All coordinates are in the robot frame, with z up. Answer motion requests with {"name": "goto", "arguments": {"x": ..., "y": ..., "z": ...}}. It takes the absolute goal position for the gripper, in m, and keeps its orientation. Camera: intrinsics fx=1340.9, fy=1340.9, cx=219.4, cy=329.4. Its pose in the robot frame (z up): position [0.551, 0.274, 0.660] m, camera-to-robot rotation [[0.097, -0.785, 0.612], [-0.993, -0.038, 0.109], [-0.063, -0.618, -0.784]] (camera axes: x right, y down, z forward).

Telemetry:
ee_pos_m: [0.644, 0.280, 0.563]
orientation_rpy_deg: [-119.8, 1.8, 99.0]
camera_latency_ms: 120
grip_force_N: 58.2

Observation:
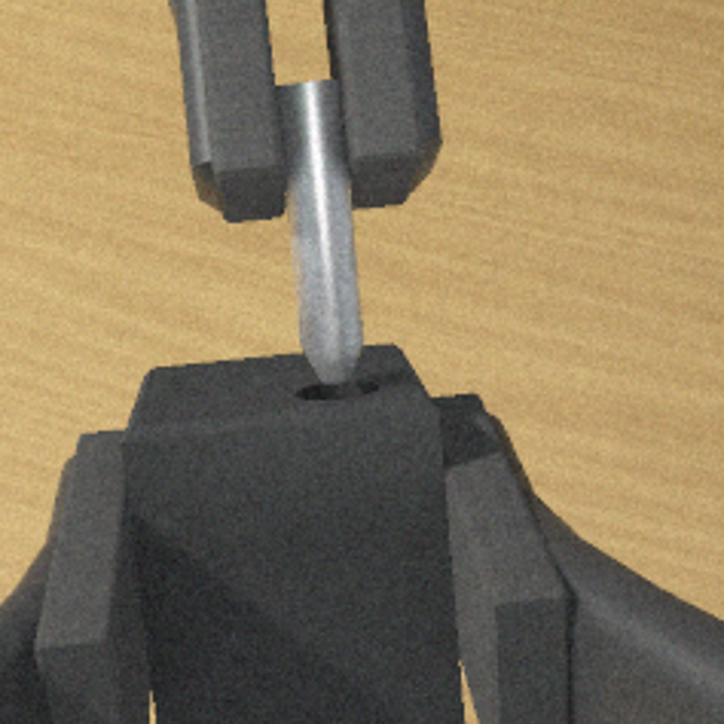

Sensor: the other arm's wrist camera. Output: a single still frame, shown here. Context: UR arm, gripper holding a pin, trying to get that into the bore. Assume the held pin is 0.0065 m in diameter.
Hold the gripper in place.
{"name": "goto", "arguments": {"x": 0.644, "y": 0.280, "z": 0.563}}
